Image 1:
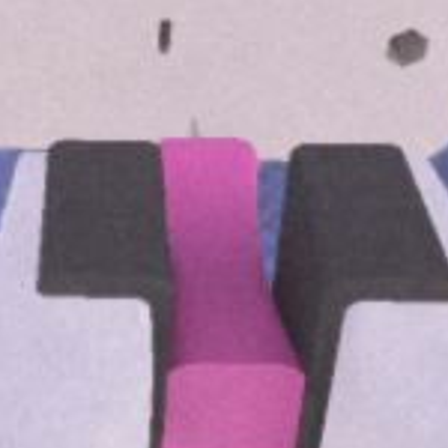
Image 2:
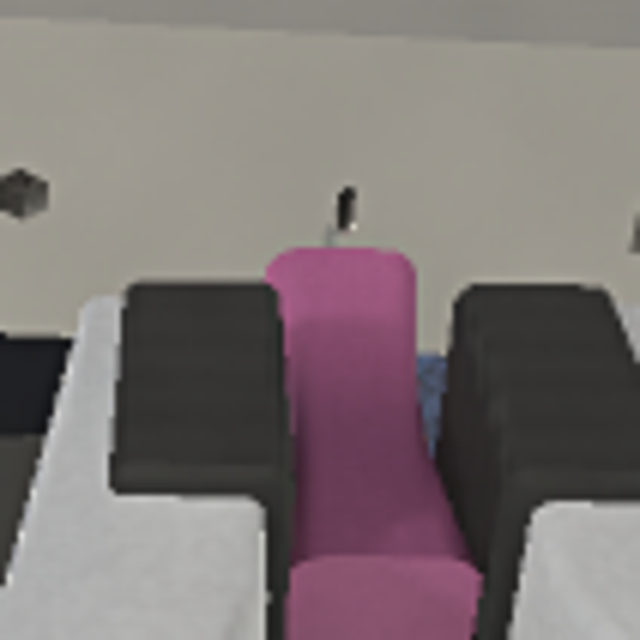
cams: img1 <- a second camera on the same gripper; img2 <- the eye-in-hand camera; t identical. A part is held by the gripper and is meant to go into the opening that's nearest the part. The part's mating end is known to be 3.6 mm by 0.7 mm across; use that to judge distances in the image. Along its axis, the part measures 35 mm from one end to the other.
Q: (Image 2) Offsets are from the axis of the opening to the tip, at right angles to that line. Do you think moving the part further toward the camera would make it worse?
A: Yes
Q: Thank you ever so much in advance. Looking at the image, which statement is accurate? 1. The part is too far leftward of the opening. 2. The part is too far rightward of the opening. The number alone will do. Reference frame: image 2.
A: 1
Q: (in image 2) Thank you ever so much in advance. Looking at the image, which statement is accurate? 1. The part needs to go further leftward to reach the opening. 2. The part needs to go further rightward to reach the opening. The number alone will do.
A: 2
